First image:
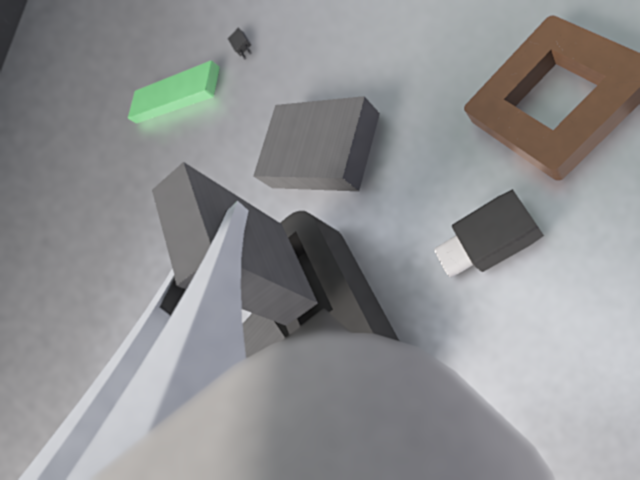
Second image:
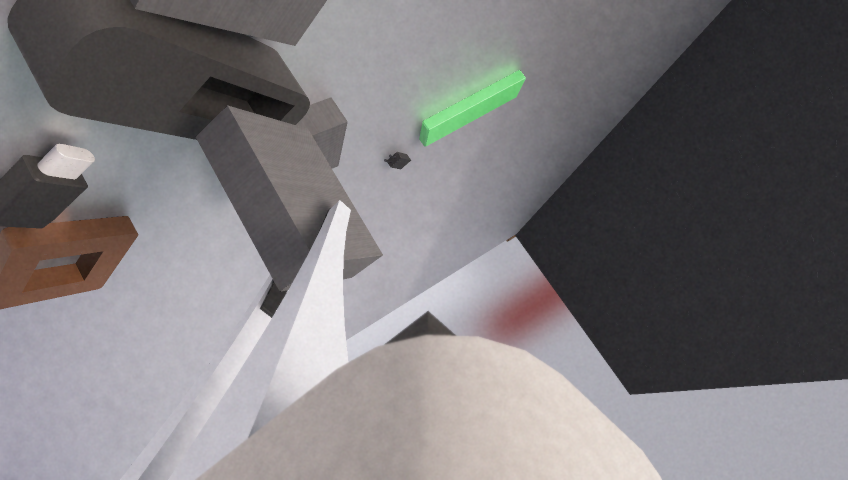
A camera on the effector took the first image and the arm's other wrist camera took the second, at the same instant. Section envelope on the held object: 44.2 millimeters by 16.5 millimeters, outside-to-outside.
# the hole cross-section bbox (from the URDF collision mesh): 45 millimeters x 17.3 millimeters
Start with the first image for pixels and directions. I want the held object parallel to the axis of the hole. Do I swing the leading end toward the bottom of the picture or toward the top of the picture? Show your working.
Leading end at [283, 272]
50 mm back along its center line: [201, 230]
If it were straight, that would be at [197, 234]
The difference has a component of 5.2 px toward the top of the picture
At about 2.86 px/mm, that's 5.2 / 2.86 = 1.8 mm
Its back end leans asin(1.8 / 50) = 2° that way, so its leading end points toward the bottom of the picture
Answer: up
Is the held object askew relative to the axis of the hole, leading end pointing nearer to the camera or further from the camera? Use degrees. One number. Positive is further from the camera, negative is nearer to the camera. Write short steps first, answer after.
If it were straight, the held object would be seen about 42° from end-on
It's seen about 40° from end-on
Its back end leans 42 - 40 = 2° nearer to the camera, so its leading end points further from the camera
Answer: 2
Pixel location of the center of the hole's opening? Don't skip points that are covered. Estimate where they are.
[299, 279]
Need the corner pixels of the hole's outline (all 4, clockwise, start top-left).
[269, 252], [295, 230], [333, 309], [302, 332]
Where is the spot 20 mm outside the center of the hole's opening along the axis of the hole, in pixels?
[270, 267]
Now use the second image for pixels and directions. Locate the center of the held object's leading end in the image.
[257, 132]
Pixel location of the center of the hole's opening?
[242, 108]
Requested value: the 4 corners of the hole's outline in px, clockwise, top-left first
[210, 76], [295, 105], [267, 133], [178, 111]
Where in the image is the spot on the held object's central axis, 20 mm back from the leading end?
[282, 176]
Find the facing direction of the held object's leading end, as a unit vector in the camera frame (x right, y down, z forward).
[-0.52, -0.84, 0.18]
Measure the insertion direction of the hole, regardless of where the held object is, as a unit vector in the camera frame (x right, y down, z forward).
[-0.55, -0.81, 0.20]
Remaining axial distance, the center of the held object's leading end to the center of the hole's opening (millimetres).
11.3 mm
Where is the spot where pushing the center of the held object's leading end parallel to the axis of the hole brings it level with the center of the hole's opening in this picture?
[242, 108]
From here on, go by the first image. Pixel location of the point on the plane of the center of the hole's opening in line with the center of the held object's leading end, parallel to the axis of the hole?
[299, 278]
